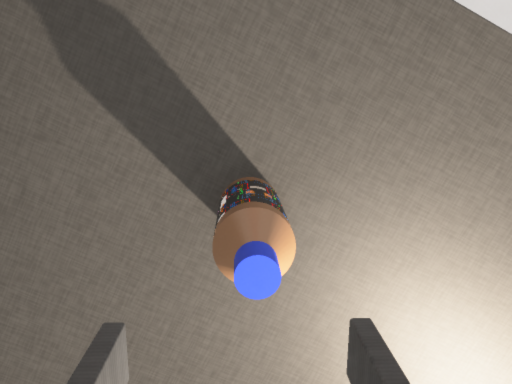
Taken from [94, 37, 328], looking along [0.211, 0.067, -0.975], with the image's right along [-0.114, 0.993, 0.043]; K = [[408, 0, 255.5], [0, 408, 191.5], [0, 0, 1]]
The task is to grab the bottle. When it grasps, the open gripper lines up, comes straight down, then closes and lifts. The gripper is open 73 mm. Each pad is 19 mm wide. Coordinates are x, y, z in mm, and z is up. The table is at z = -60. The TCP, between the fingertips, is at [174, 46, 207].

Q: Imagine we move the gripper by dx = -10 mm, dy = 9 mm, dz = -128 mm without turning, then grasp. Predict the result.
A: The fingers miss it, and close on air.

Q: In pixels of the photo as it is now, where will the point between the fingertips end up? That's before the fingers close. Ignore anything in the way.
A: [254, 216]
